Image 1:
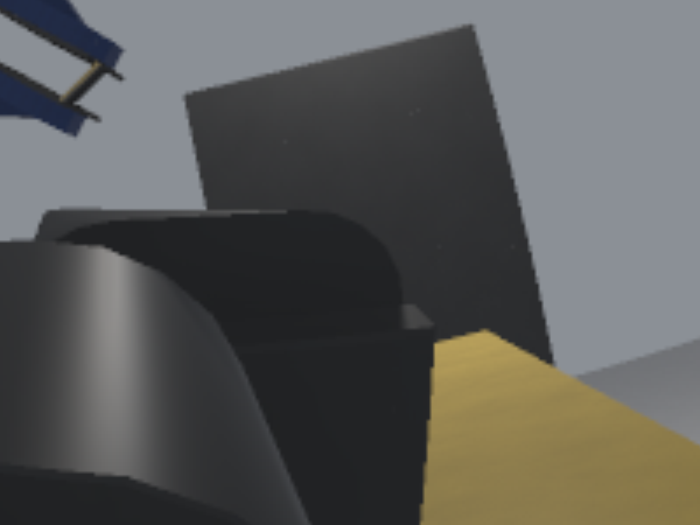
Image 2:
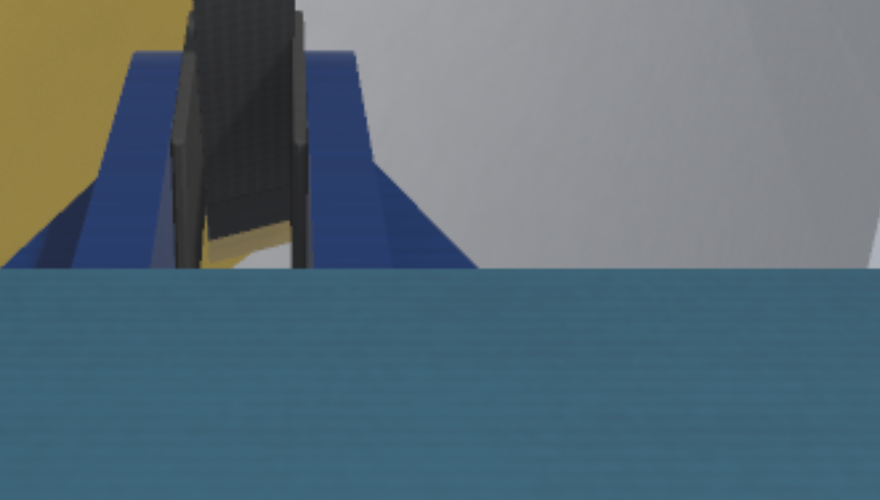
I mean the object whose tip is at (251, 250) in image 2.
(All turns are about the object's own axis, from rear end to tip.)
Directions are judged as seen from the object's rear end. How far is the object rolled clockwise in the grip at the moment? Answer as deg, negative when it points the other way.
-17

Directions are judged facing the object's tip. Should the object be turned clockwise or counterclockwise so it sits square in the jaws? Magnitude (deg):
counterclockwise, 17 degrees

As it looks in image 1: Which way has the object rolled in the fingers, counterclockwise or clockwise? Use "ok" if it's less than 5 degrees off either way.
clockwise
